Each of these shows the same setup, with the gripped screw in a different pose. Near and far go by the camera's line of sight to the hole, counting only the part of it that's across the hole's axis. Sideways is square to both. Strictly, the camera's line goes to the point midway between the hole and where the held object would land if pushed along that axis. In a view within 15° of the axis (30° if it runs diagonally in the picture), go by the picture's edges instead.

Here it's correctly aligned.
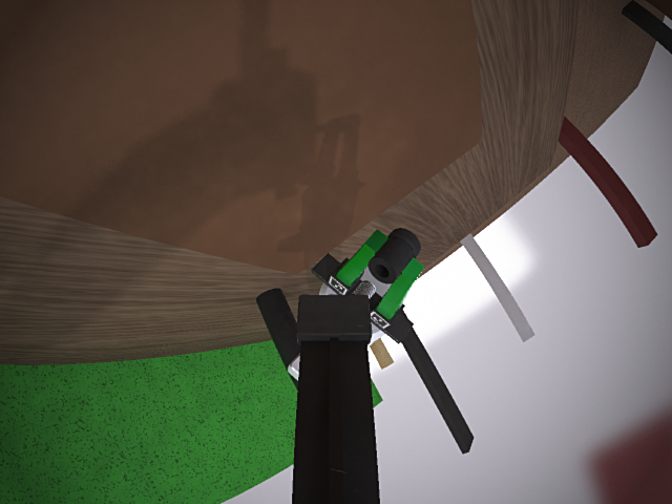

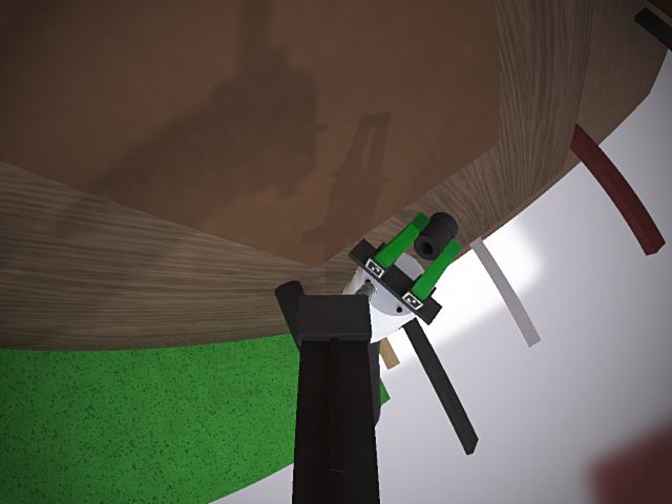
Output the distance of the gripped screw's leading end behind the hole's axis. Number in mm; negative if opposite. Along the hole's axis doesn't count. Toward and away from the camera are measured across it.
2.9

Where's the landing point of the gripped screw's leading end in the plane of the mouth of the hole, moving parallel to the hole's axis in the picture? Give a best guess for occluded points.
(412, 241)

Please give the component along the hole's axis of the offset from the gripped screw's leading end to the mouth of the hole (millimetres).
41.8 mm

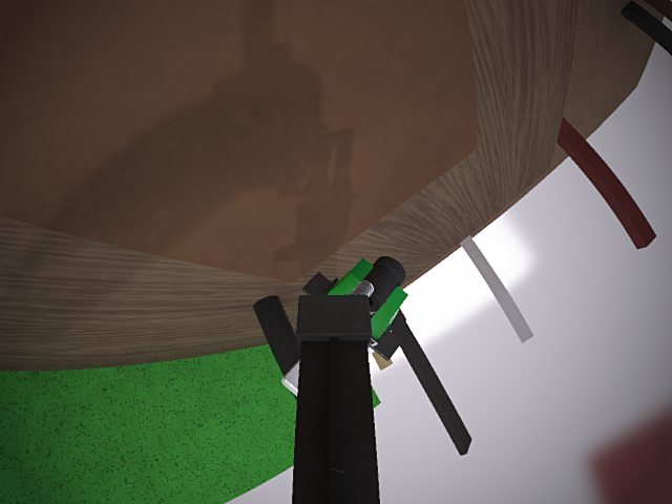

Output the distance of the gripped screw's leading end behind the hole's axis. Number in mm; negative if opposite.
-11.8

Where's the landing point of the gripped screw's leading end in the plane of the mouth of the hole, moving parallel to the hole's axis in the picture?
(367, 285)

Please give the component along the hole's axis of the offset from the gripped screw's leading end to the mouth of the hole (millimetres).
0.8 mm

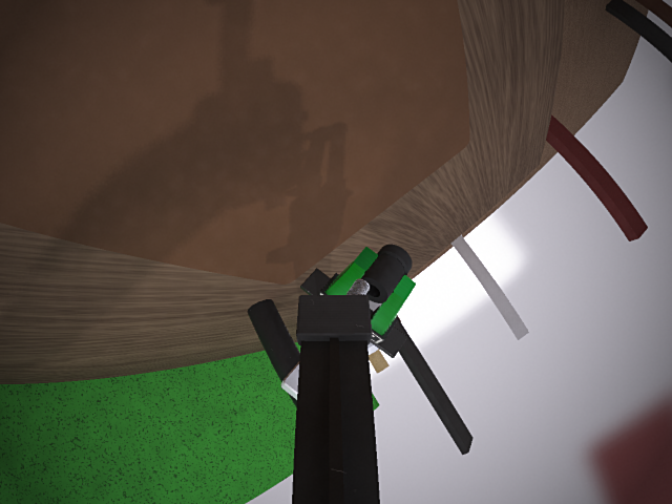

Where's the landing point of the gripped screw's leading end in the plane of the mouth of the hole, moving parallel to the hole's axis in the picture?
(363, 284)

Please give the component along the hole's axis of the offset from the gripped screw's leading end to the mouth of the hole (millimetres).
0.5 mm

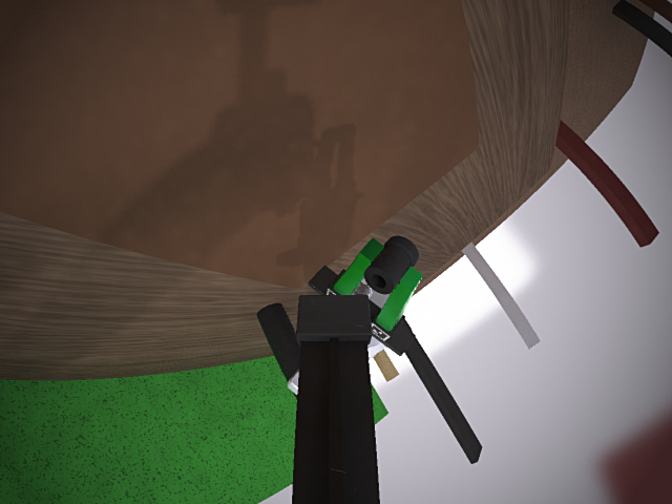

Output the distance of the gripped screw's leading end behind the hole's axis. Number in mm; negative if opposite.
6.4

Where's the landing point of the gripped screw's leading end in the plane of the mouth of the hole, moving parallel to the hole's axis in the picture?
(369, 284)

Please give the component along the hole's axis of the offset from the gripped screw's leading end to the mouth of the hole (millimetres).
4.2 mm

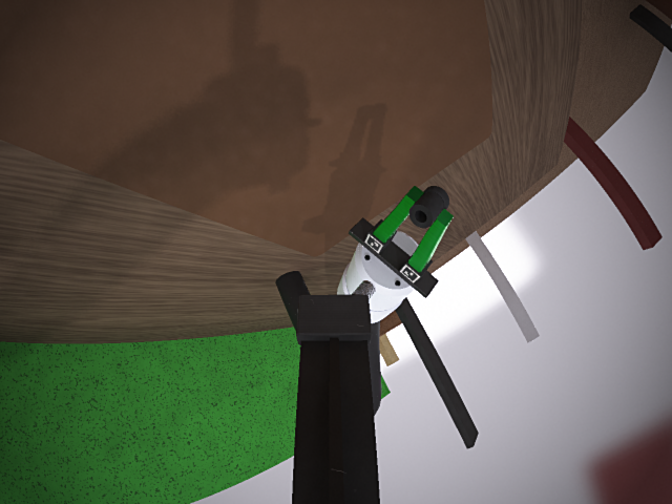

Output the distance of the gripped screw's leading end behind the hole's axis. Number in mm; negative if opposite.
1.4

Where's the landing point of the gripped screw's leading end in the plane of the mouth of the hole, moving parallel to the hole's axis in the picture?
(424, 222)

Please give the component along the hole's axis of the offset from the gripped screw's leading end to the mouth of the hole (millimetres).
61.7 mm

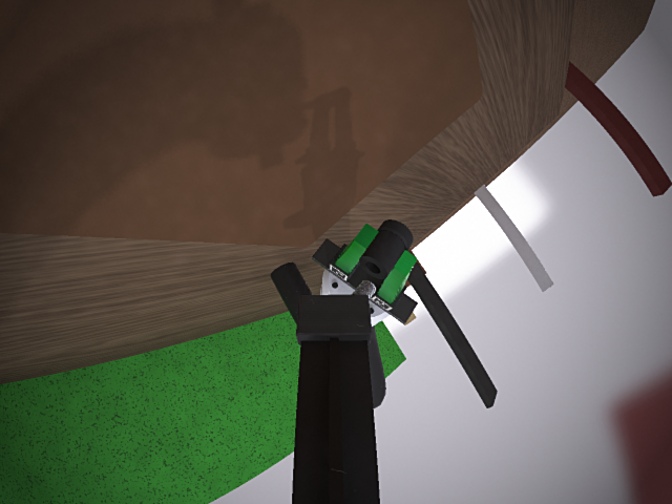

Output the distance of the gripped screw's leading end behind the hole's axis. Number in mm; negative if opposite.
-1.1

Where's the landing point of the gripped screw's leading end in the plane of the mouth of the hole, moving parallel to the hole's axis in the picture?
(379, 271)

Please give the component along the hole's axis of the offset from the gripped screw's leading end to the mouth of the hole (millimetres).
9.8 mm

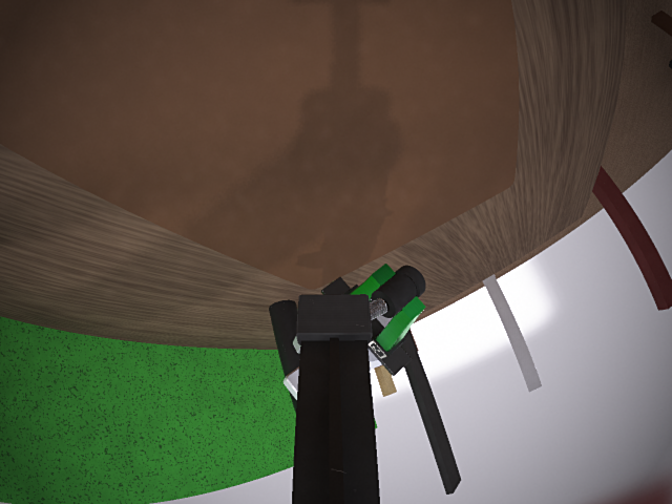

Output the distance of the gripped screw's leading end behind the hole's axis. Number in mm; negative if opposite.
-8.0

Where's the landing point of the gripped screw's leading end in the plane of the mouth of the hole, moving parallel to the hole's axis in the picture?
(390, 299)

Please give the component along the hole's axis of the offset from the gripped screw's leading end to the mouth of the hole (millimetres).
6.2 mm
